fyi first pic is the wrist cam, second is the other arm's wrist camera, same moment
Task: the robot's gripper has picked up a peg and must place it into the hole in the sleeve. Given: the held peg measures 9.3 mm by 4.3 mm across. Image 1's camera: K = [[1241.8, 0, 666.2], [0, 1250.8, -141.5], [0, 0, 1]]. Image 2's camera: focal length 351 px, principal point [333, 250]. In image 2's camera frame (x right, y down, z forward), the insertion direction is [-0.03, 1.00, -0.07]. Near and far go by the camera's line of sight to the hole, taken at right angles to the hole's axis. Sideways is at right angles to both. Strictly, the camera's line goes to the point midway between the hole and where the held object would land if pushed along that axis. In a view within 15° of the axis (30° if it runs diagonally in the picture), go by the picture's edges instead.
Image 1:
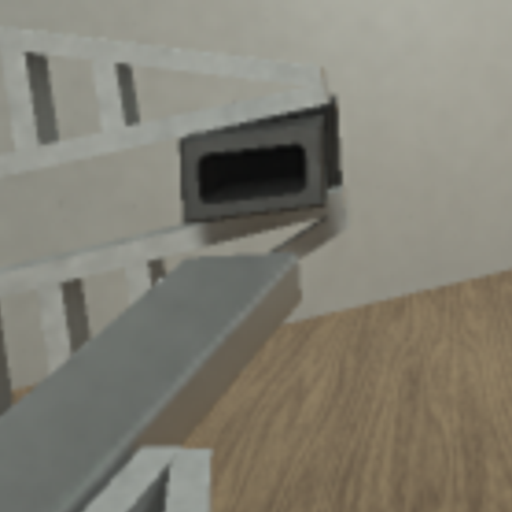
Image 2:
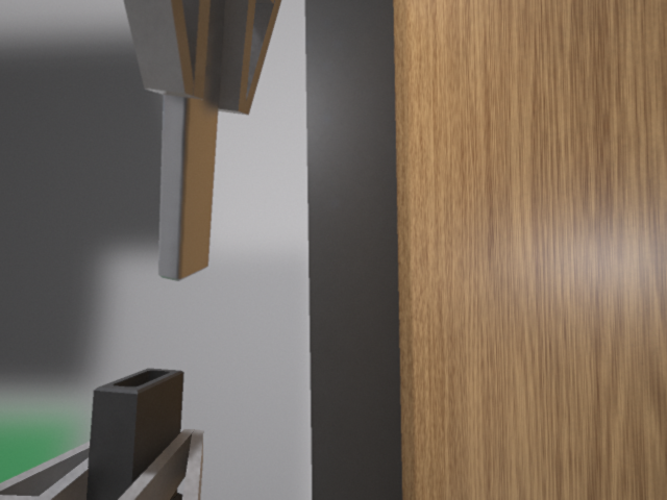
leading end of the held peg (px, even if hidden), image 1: [243, 279]
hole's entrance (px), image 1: [253, 173]
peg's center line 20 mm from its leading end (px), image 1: [126, 398]
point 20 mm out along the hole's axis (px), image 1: [236, 194]
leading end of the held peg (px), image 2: [184, 272]
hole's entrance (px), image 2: [143, 378]
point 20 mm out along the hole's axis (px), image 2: [150, 263]
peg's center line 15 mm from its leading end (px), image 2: [188, 186]
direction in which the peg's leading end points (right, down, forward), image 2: [-0.15, 0.96, 0.24]
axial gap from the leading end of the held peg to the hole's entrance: 18.5 mm
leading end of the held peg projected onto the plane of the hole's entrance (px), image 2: [178, 380]
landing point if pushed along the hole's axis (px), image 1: [257, 247]
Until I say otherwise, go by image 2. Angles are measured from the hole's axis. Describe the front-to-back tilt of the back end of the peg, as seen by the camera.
Leaning toward the camera
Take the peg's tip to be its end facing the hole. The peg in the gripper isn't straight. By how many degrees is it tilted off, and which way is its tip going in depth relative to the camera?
19°, tip away from the camera
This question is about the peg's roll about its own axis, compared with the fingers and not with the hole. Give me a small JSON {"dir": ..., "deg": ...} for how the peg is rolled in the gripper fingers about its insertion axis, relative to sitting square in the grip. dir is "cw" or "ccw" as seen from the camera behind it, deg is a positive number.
{"dir": "ccw", "deg": 4}
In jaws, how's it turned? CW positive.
-4°
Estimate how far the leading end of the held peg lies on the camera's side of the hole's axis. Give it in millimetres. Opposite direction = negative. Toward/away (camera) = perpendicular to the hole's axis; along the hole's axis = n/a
+3.6
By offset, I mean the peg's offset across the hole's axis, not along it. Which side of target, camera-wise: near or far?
Near.
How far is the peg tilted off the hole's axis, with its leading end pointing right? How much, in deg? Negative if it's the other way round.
+1
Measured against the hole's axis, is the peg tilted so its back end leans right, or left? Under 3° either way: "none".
none
